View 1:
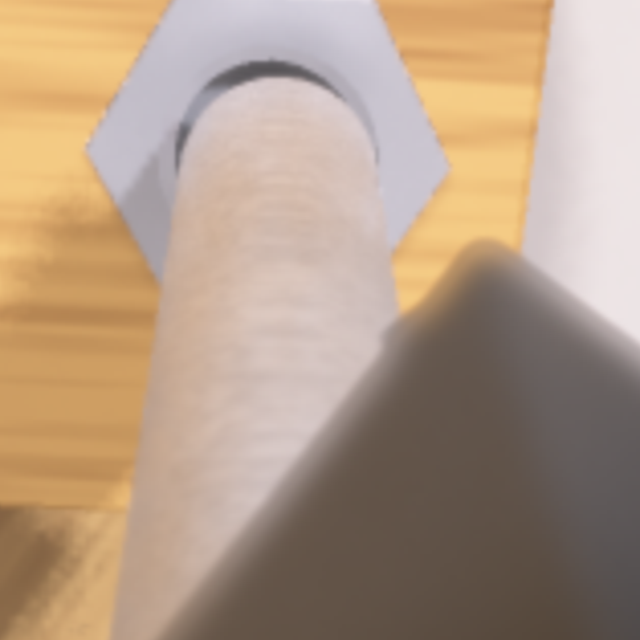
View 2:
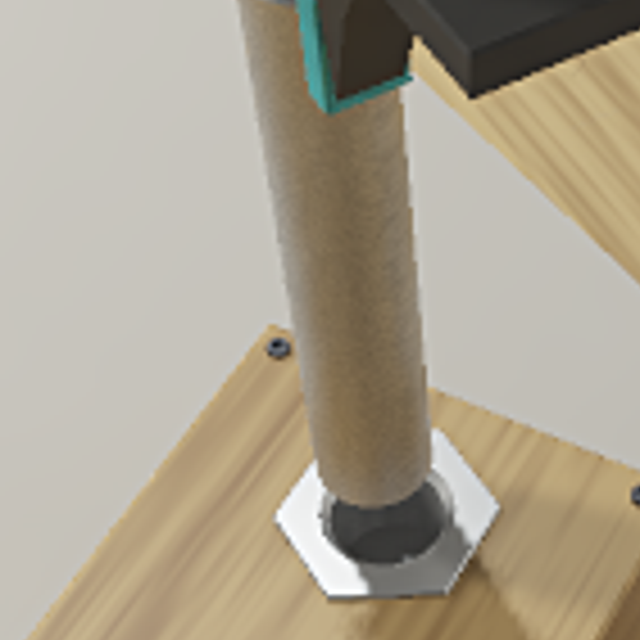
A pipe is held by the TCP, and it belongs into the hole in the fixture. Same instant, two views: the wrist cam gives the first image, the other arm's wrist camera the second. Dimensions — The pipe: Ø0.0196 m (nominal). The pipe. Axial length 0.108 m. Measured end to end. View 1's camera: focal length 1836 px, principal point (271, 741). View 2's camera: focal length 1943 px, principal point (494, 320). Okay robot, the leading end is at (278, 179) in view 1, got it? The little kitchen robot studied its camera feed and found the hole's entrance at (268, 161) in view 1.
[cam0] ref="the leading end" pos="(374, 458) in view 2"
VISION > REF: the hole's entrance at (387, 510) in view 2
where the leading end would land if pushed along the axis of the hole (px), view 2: (379, 502)
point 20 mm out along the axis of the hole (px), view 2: (378, 441)
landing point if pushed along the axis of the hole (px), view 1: (277, 142)
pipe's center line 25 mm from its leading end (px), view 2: (362, 365)
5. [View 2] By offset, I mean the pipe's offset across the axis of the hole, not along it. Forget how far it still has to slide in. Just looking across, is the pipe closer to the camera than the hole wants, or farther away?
farther away
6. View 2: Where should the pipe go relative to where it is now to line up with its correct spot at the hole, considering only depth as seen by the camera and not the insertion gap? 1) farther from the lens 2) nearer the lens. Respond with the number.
2
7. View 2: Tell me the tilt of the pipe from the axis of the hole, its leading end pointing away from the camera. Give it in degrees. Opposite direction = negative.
0
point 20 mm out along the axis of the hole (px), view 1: (267, 220)
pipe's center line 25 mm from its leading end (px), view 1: (278, 262)
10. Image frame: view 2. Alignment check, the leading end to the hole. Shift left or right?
right
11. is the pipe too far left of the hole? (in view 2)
yes
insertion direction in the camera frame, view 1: [0.00, -0.55, 0.84]
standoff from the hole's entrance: 13 mm
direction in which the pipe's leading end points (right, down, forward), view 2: [0.03, 0.64, 0.77]
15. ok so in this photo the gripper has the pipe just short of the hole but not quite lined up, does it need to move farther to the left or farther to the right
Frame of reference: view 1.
farther to the left
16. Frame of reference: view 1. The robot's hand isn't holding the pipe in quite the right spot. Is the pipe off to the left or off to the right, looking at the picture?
It's off to the right.
